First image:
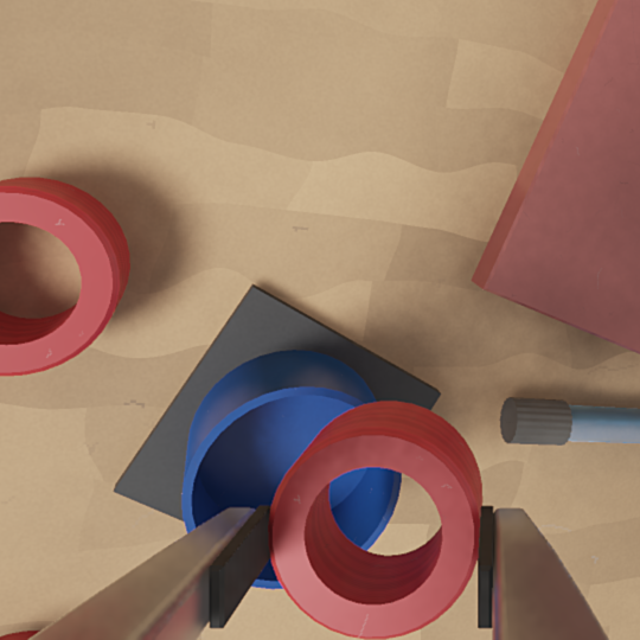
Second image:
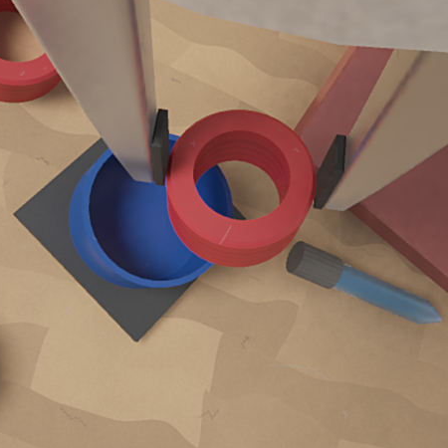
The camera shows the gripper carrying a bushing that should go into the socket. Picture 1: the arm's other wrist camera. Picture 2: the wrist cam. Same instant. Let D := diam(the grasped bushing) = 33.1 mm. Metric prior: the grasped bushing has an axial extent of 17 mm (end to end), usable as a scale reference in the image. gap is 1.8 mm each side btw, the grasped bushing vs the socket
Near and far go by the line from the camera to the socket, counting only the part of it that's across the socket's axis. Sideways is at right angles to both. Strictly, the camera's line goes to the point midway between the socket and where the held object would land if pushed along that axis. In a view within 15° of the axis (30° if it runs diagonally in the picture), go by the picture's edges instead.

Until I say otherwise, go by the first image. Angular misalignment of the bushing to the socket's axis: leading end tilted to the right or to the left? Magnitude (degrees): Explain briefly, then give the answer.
Leading end at [389, 494]
10 mm back along its center line: [380, 517]
If it were straight, that would be at [401, 524]
The difference has a component of 18.5 px to the left
At about 6.32 px/mm, that's 18.5 / 6.32 = 2.9 mm
Its rear end leans asin(2.9 / 10) = 17° that way, so its leading end points to the right
Final answer: 17° right

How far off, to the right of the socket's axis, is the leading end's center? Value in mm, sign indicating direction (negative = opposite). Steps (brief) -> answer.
Leading end at [389, 494], socket at [297, 489]
Gap along the axis ≈ 13.2 mm
Pushed straight in, it lands at [375, 461]
Its miss has a component of 83.1 px to the right
Scale that way ≈ 5.52 px/mm
Offset = 83.1 / 5.52 = 15.1 mm
Final answer: 15.1

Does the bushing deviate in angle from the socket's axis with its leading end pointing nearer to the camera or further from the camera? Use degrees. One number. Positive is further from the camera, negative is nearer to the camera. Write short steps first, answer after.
Leading end at [389, 494]
10 mm back along its center line: [380, 517]
If it were straight, that would be at [401, 524]
The difference has a component of 12.1 px nearer to the camera
At about 5.46 px/mm, that's 12.1 / 5.46 = 2.2 mm
Its rear end leans asin(2.2 / 10) = 13° that way, so its leading end points further from the camera
Final answer: 13
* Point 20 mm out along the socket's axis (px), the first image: [308, 549]
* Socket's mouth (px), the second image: [160, 207]
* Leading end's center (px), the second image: [235, 200]
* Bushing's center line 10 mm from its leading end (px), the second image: [239, 185]
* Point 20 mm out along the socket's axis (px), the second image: [186, 196]
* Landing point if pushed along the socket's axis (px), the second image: [216, 208]

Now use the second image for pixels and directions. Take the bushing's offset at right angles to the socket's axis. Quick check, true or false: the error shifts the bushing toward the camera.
False

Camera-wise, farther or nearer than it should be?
Farther

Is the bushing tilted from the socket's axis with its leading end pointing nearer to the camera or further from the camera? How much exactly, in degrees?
12° further

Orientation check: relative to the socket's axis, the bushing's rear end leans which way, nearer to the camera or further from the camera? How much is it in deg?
12° nearer
